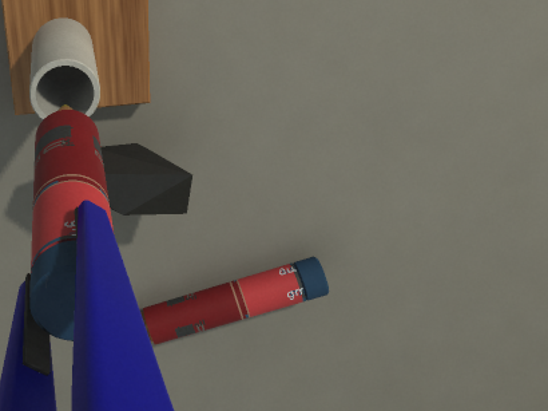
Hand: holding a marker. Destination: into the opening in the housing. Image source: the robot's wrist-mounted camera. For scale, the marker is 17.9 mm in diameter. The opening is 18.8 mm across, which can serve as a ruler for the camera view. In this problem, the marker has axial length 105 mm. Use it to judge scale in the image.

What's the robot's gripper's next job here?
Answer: It's lined up and straight, so push it straight in.
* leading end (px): [65, 107]
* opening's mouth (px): [64, 94]
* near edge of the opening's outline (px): [63, 65]
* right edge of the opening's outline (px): [94, 92]
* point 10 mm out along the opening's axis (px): [65, 105]
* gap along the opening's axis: 10.7 mm
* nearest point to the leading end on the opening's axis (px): [65, 106]
